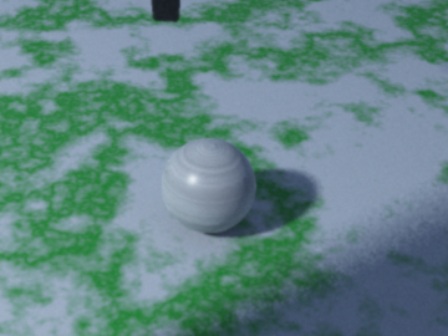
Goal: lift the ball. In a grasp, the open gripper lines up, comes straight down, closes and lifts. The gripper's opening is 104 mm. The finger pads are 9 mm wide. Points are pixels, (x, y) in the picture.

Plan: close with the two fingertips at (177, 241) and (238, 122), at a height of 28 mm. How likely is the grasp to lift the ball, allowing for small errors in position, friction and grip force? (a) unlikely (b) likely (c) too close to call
b
